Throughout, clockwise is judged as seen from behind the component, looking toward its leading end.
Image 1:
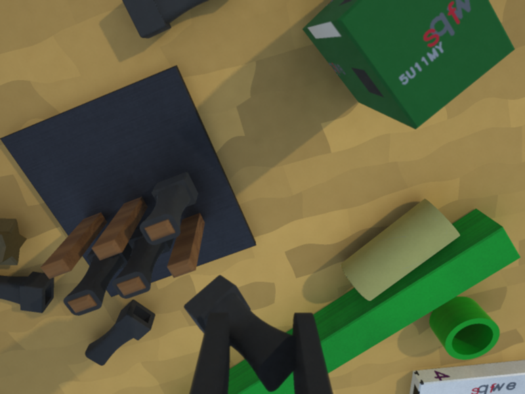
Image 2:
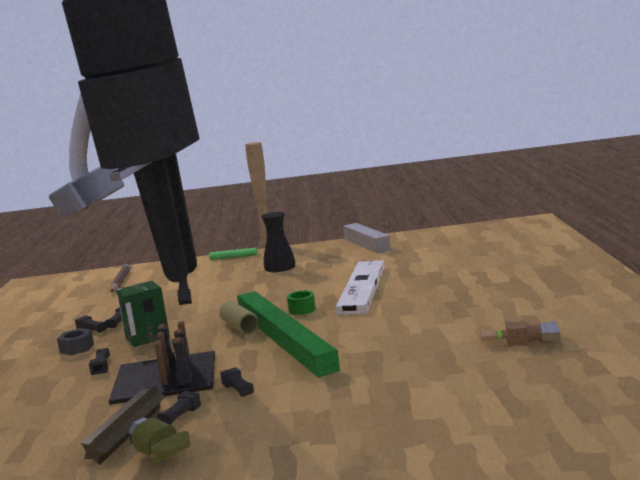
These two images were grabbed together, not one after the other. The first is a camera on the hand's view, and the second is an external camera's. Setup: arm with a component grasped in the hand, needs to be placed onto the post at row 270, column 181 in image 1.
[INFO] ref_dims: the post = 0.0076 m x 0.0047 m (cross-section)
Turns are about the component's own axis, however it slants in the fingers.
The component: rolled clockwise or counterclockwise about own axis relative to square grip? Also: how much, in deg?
30° counterclockwise
